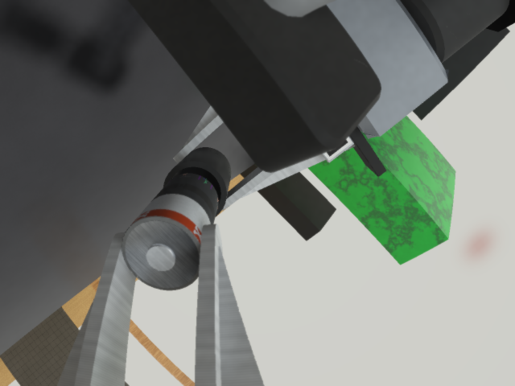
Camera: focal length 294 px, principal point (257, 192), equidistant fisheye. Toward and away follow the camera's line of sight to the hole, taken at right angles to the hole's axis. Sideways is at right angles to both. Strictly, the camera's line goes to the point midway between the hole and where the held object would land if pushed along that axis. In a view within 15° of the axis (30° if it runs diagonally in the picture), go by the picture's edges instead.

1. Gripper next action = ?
It's lined up and straight, so push it straight in.
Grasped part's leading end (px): (190, 200)
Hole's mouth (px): (194, 193)
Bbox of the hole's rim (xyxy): [168, 167, 221, 218]
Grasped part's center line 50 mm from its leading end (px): (161, 256)
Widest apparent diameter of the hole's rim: 54 px
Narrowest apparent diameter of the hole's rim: 50 px
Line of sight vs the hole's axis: 21°
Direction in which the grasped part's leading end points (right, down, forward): [-0.04, -0.31, 0.95]
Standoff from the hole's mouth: 11.2 mm
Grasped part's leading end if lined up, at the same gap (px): (190, 200)
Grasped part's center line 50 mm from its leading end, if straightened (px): (161, 256)
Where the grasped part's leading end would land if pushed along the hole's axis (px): (194, 193)
